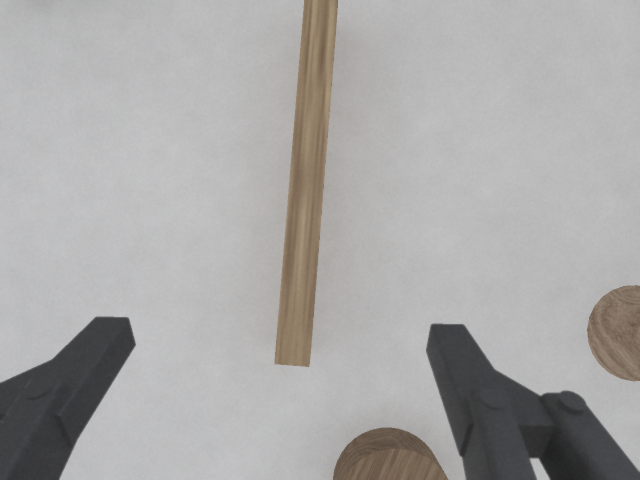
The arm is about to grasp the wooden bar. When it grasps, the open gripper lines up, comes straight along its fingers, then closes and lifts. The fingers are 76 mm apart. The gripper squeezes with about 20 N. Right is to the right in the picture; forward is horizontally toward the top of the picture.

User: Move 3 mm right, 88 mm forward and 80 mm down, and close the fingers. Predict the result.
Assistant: The fingers miss it, and close on air.
